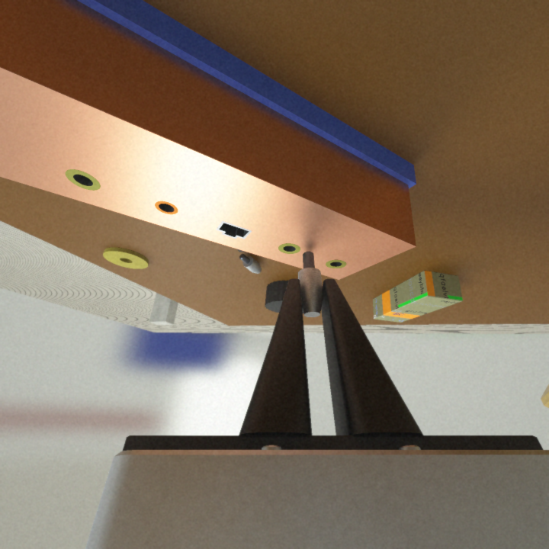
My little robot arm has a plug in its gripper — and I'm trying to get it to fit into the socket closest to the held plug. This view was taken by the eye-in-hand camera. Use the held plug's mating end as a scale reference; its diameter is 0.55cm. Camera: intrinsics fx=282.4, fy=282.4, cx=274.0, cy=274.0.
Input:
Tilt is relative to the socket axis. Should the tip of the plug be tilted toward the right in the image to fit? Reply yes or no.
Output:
yes
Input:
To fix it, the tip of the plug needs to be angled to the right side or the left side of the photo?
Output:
It needs to be angled to the right side.
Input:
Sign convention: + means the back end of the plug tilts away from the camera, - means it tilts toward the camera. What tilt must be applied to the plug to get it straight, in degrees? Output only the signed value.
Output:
+5
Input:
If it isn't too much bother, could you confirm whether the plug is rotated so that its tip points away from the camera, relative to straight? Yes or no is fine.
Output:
Yes
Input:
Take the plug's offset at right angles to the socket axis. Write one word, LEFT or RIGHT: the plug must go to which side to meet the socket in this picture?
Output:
LEFT
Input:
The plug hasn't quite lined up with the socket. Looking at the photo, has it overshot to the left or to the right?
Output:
It has overshot to the right.
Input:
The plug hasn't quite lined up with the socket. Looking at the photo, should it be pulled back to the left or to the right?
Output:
It should be pulled back to the left.
